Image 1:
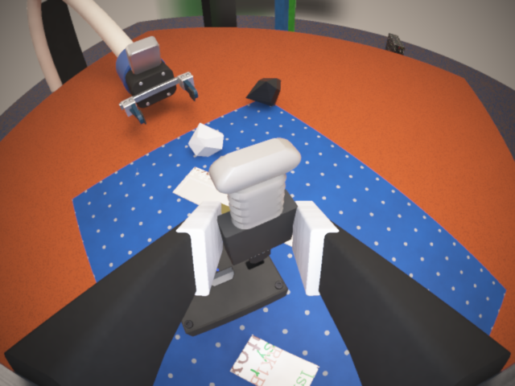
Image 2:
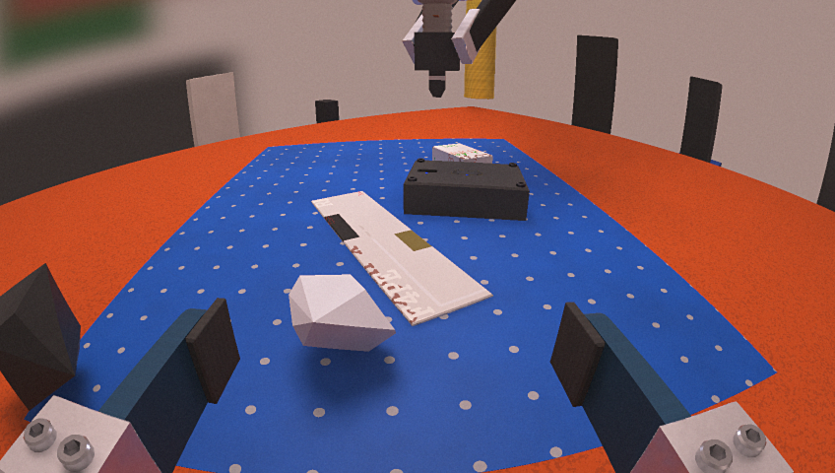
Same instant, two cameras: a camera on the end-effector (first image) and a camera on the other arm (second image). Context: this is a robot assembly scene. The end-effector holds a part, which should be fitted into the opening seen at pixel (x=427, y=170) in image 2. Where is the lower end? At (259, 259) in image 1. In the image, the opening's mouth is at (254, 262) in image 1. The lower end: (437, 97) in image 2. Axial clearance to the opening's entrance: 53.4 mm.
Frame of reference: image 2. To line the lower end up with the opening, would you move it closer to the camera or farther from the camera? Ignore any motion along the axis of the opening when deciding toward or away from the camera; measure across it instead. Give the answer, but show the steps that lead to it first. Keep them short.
Image 2: lower end at (437, 97), opening at (427, 170)
Image 1: lower end at (259, 259), opening at (254, 262)
Let g be the gap along the axis, d the offset away from image 2's camera, and s the offset to the right in image 2
s ≈ 6.8 mm
In image 2 it looks 56.6 mm out along the axis: 0.96 g + 0.29 d = 56.6
In image 1 it looks 1.6 mm out along the axis: 0.38 g - 0.83 d - 0.42 s = 1.6
Solving: g = 53.2 mm, d = 19.0 mm
=> Closer
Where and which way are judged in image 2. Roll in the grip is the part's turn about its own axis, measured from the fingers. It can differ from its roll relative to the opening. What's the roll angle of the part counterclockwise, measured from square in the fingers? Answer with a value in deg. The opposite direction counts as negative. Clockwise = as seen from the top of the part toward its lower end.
26
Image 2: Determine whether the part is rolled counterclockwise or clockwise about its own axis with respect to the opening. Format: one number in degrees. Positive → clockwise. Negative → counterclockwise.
0
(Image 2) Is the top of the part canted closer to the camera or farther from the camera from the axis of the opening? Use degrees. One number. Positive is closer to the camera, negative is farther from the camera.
0
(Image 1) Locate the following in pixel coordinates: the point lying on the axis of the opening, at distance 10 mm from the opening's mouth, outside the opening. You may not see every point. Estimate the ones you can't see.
(254, 257)
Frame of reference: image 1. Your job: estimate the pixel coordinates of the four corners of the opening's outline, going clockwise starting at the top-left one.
(244, 262), (260, 255), (264, 262), (248, 269)
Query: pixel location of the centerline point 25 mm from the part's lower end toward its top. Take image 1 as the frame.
(258, 239)
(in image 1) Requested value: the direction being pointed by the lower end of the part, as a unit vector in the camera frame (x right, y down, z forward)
[0.02, 0.62, 0.79]
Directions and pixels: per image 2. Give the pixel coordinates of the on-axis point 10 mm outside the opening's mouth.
(427, 157)
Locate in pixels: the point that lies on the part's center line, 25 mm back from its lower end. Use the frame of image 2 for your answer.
(437, 64)
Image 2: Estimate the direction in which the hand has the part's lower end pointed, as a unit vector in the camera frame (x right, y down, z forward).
[0.01, 0.90, 0.43]
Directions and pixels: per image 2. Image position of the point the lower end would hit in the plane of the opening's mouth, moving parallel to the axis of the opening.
(436, 163)
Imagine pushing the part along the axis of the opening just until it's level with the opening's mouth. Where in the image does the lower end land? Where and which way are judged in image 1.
(260, 286)
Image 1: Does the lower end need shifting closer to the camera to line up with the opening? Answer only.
No
